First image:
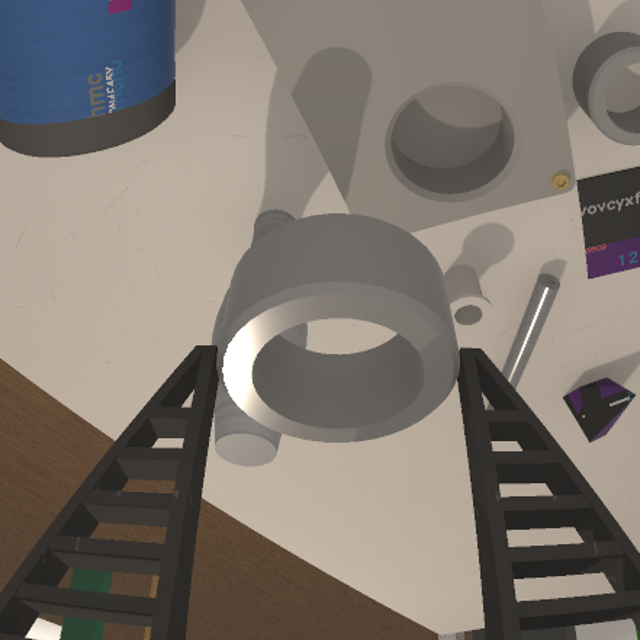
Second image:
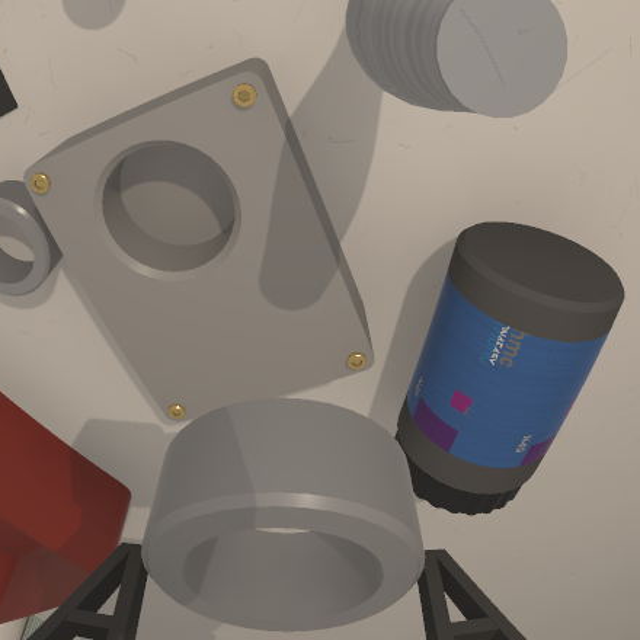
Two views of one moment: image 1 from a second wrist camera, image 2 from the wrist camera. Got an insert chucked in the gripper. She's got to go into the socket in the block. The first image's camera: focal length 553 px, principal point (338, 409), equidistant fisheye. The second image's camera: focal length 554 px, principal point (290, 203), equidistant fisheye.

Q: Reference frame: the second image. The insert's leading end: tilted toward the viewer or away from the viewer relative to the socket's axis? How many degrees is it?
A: 0 deg
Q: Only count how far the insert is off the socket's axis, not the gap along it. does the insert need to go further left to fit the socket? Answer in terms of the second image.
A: yes
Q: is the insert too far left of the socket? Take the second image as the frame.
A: no
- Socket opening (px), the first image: (454, 145)
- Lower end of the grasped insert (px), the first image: (338, 303)
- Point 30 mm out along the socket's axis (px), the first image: (472, 196)
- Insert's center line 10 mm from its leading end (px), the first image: (338, 345)
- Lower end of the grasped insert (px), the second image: (285, 486)
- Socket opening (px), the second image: (165, 214)
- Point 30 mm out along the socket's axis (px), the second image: (137, 265)
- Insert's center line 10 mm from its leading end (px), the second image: (283, 538)
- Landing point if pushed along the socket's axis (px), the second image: (289, 247)
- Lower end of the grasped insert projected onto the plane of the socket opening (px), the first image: (340, 112)
